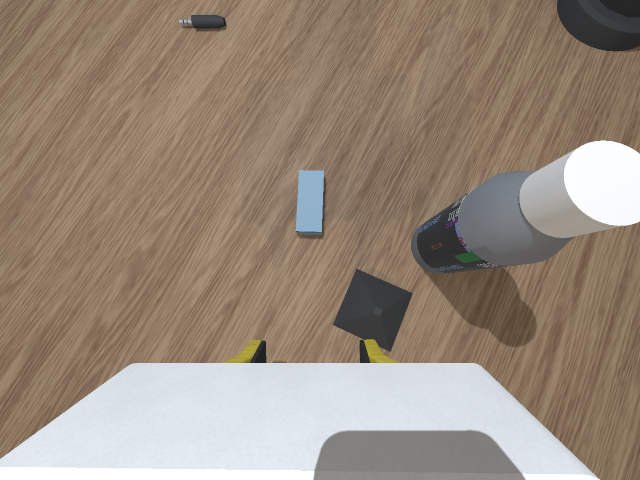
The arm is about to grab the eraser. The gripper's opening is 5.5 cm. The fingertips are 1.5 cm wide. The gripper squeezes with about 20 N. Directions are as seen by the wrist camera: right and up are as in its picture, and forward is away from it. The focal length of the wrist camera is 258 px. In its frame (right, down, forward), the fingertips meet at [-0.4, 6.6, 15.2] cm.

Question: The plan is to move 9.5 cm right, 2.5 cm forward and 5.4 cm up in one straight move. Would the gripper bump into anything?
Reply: Yes.

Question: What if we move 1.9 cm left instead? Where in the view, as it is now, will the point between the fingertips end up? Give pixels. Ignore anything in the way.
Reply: [280, 351]

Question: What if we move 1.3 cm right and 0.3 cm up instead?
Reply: [335, 347]

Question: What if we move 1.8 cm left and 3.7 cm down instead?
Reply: [282, 415]

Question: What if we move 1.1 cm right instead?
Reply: [330, 351]
